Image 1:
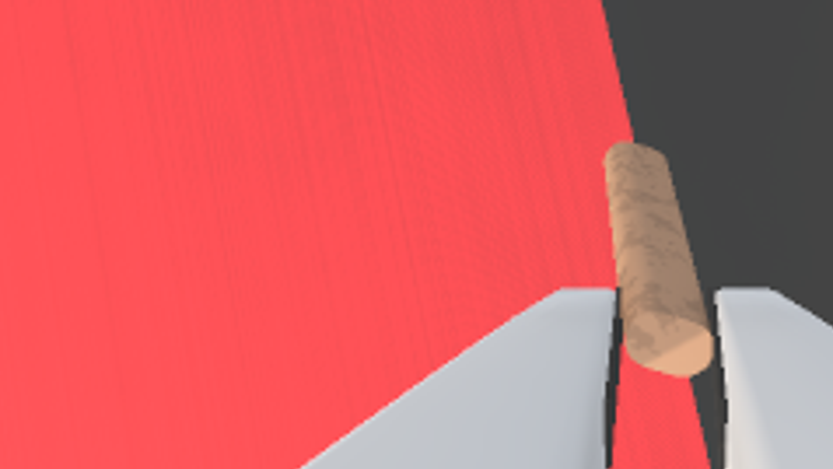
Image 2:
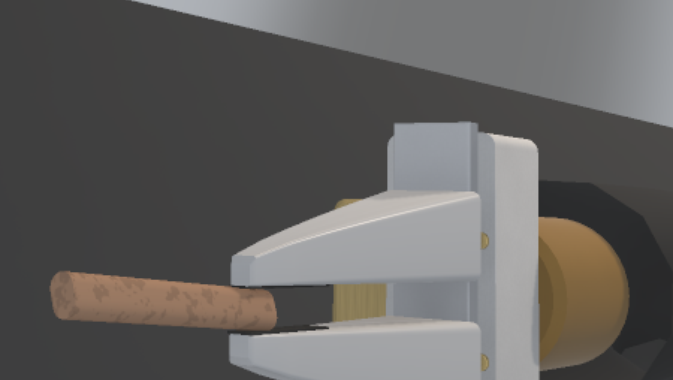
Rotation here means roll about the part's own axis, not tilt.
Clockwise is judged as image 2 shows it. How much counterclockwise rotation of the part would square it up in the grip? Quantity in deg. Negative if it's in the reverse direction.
-20
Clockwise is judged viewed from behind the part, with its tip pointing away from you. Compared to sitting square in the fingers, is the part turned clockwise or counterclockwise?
clockwise
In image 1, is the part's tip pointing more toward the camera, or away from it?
away
